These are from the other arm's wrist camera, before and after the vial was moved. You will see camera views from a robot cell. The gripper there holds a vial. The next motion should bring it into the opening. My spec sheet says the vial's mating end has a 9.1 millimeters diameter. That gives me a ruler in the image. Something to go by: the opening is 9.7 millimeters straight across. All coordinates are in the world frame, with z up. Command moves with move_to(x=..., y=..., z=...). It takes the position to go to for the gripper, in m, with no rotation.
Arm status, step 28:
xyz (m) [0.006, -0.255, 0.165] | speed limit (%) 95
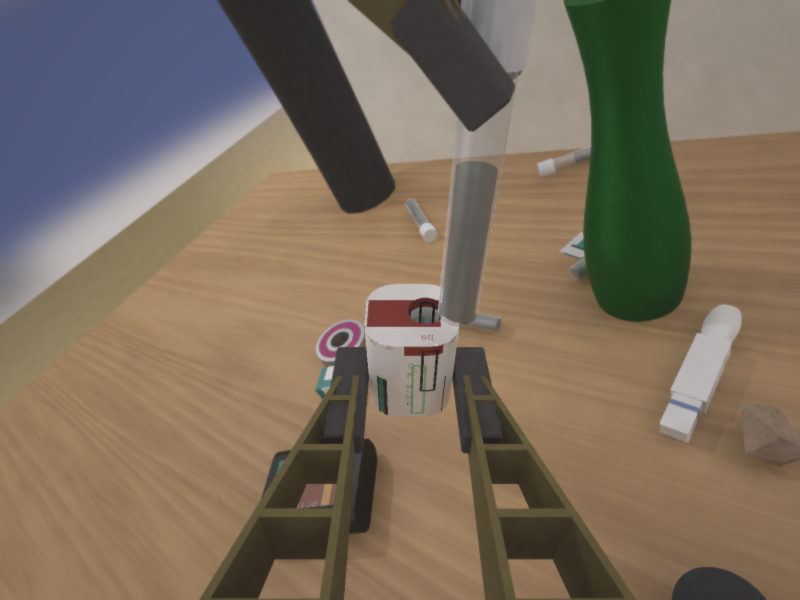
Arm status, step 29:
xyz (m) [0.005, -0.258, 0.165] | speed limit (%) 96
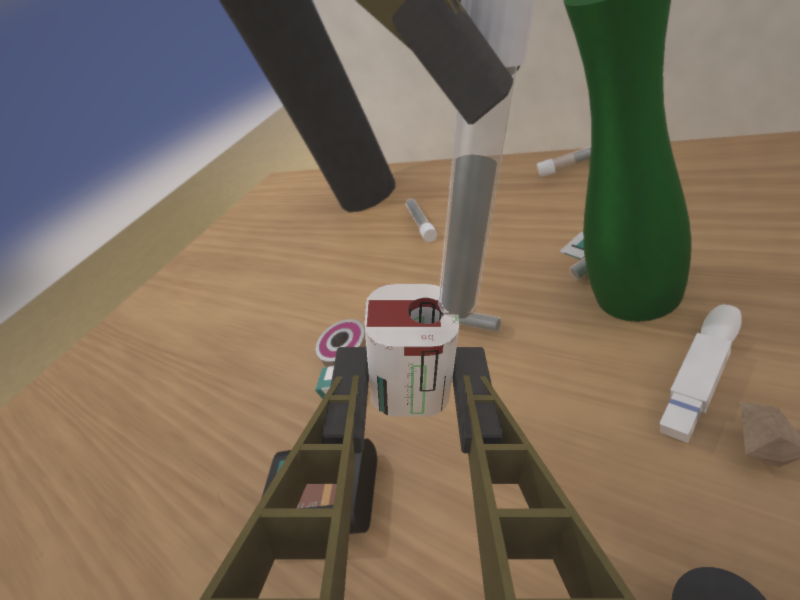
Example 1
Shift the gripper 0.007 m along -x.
move_to(x=-0.002, y=-0.258, z=0.165)
